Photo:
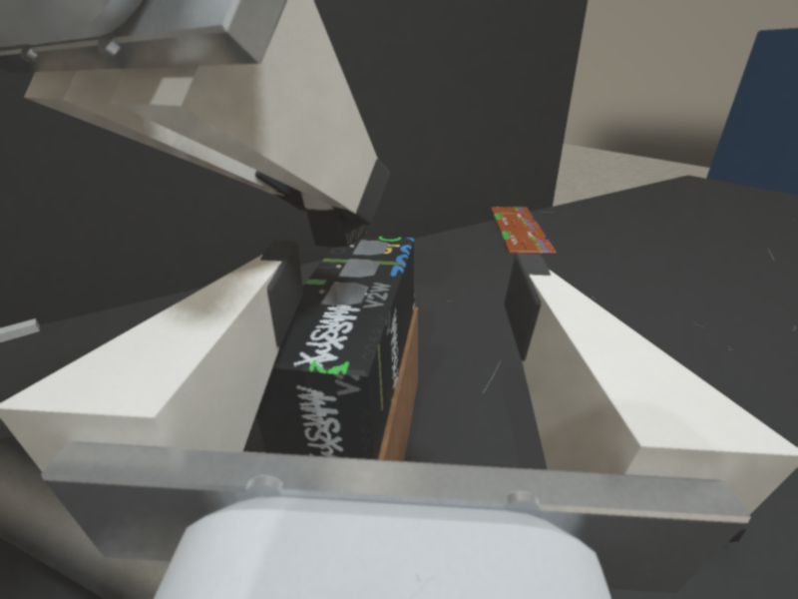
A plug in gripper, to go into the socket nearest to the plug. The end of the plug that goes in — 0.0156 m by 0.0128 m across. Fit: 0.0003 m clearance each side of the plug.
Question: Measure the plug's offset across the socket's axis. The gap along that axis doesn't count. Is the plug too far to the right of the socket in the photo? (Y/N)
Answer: Y
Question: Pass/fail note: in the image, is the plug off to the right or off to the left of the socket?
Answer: Off to the right
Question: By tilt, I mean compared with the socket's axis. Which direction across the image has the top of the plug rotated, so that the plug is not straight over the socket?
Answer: Left
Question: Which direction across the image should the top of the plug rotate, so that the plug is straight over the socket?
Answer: Right
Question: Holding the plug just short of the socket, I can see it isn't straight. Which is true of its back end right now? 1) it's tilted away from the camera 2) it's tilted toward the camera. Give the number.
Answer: 1
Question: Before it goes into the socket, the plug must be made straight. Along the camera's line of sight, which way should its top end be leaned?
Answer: Toward the camera
